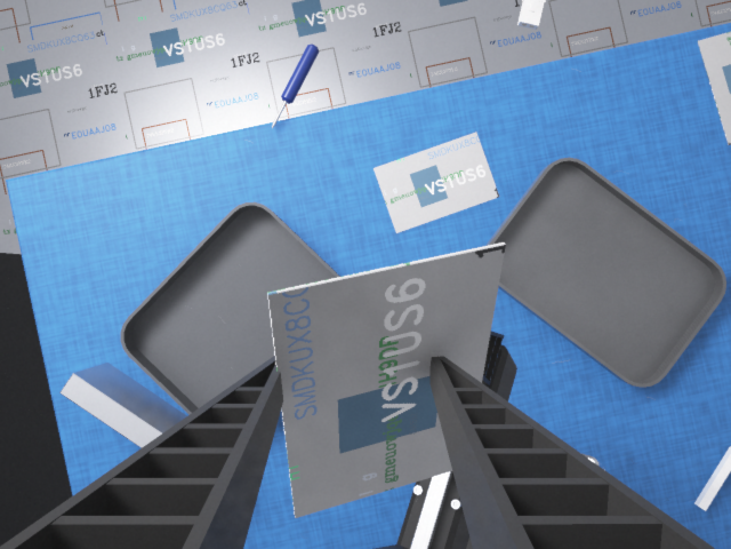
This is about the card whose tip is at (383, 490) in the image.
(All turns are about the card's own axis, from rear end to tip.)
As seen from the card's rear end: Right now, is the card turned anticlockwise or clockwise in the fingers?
anticlockwise

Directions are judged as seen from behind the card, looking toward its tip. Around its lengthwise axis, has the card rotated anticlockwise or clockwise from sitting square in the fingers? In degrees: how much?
anticlockwise, 18°
